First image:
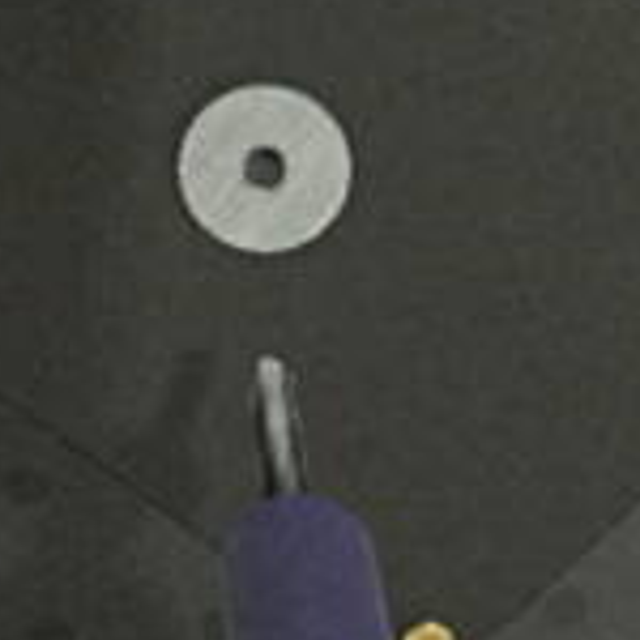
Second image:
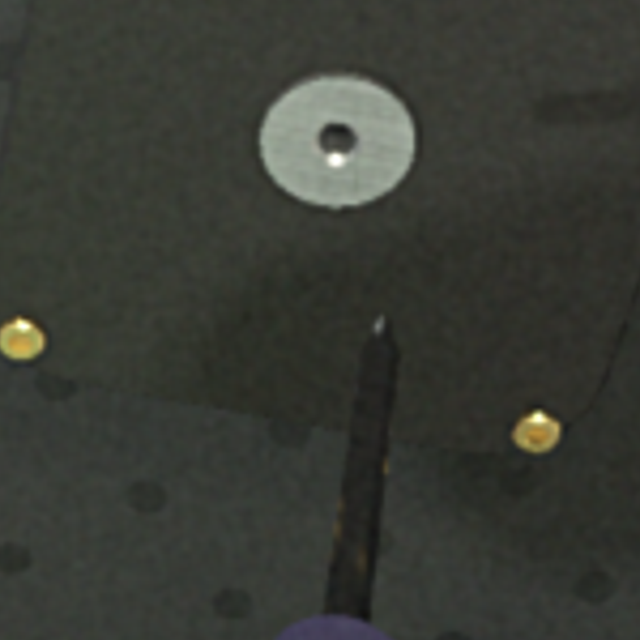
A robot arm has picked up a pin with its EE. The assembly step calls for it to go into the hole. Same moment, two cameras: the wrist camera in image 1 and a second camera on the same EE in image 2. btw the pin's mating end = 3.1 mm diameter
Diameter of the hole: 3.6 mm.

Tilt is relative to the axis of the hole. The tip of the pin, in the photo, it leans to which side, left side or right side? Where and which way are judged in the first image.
left
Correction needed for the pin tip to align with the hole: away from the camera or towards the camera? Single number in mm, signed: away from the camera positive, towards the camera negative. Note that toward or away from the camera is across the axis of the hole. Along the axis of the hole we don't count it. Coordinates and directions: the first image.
-3.5
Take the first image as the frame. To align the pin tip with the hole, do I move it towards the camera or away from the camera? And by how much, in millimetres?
3.5 mm towards
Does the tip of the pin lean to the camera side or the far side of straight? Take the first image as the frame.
It leans to the far side, by 7°.
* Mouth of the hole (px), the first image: (264, 171)
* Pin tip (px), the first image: (266, 359)
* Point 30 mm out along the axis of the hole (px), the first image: (265, 343)
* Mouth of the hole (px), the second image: (337, 143)
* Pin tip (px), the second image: (385, 316)
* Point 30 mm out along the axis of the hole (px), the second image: (347, 370)
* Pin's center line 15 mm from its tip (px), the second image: (367, 454)
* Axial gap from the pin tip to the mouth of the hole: 25.7 mm
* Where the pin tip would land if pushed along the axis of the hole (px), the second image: (371, 127)
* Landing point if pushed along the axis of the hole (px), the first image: (266, 211)
